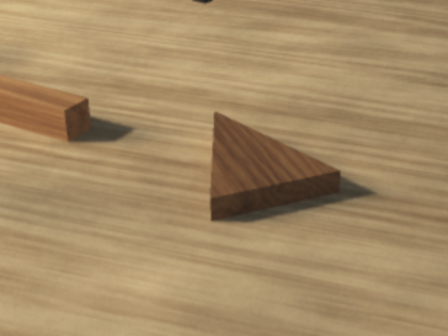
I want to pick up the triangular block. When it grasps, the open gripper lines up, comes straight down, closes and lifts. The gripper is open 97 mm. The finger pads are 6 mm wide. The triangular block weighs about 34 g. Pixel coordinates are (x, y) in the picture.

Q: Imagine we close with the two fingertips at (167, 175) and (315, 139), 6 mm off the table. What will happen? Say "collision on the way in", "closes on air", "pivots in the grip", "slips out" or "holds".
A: holds
